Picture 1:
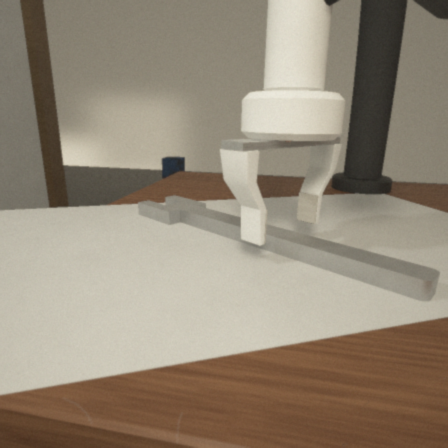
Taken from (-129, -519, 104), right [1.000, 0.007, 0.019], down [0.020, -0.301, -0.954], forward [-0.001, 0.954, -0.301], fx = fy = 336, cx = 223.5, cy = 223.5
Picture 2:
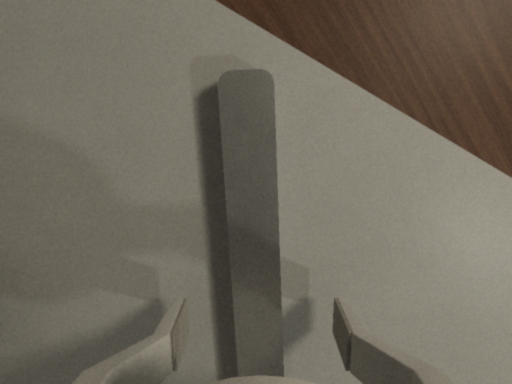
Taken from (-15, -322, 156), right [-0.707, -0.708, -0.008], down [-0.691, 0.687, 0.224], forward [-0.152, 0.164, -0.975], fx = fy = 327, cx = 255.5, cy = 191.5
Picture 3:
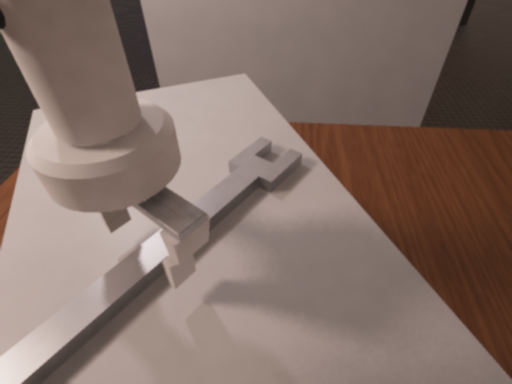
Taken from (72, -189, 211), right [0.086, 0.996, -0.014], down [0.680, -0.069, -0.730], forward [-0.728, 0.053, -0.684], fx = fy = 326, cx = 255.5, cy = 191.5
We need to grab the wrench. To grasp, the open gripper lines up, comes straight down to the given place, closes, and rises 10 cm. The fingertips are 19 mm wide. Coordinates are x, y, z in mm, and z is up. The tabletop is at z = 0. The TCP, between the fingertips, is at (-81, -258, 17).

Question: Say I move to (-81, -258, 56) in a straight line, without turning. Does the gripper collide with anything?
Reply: No.
